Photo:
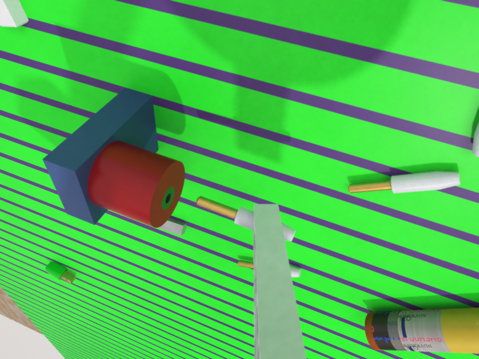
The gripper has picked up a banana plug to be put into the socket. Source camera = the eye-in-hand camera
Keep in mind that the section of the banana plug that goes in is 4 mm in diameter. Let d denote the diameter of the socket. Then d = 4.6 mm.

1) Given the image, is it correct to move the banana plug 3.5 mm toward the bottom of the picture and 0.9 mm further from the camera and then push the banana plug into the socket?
Not yet. Tilt the banana plug's rear end 3° further from the camera, pivoting on its leading end. Then make that move, and guide it straight in.
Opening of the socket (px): x=168, y=198
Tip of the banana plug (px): x=198, y=200
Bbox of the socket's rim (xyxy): [165, 193, 170, 203]
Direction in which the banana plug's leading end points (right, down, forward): [-0.92, -0.32, 0.24]
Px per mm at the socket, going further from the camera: 0.9

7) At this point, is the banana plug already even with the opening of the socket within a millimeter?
No
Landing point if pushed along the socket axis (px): x=170, y=190
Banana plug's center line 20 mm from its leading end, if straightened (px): x=243, y=216
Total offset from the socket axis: 3.7 mm
